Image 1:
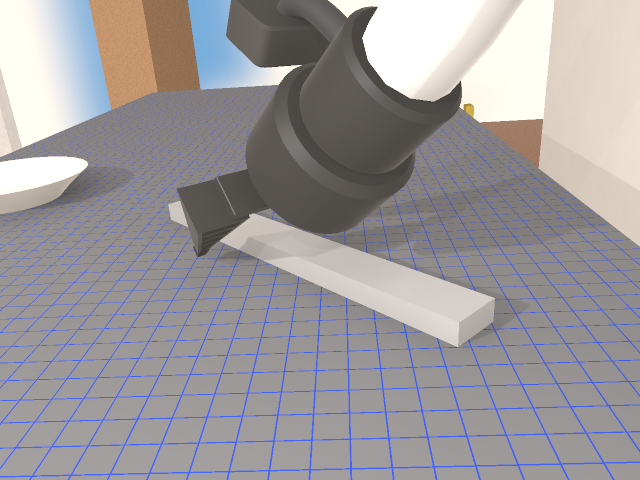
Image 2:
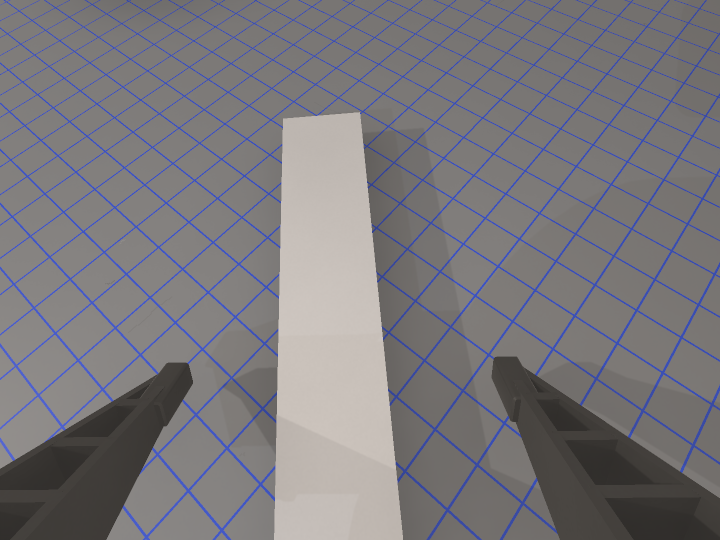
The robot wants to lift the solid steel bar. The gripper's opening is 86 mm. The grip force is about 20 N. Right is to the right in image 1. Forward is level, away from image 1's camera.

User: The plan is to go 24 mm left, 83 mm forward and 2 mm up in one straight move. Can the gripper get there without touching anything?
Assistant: No
